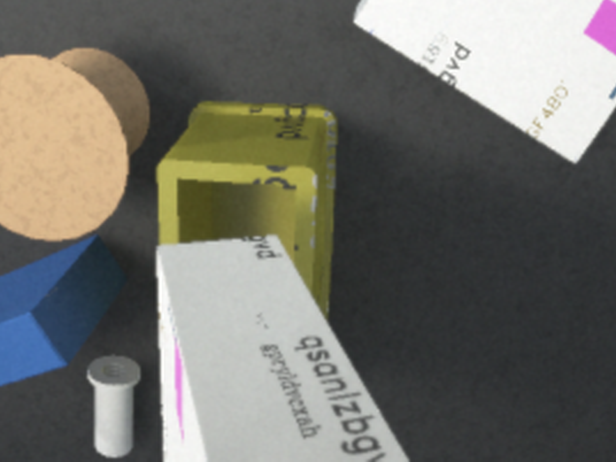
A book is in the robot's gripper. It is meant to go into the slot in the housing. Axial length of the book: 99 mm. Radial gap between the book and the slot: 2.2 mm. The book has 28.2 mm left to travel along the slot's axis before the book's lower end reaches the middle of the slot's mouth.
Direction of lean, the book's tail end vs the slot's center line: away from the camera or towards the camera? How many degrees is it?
towards, 6 degrees
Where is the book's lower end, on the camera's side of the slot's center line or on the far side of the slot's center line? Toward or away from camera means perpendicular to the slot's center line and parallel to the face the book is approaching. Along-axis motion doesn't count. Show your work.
Leading end at (216, 377), slot at (234, 314)
Gap along the axis ≈ 28.2 mm
Pushed straight in, it lands at (242, 308)
Its miss has a component of 8.7 px towards the camera
Scale that way ≈ 3.49 px/mm
Offset = 8.7 / 3.49 = 2.5 mm
Answer: camera's side
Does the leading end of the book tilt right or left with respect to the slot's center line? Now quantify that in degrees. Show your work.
Leading end at (216, 377)
20 mm back along its center line: (235, 439)
If it were straight, that would be at (192, 439)
The difference has a component of 40.1 px right
At about 5.59 px/mm, that's 40.1 / 5.59 = 7.2 mm
Its tail end leans asin(7.2 / 20) = 21° that way, so its leading end points left
Answer: left, 21 degrees
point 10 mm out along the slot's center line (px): (225, 337)
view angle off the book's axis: 38 degrees
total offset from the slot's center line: 2.8 mm
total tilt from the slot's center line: 22 degrees
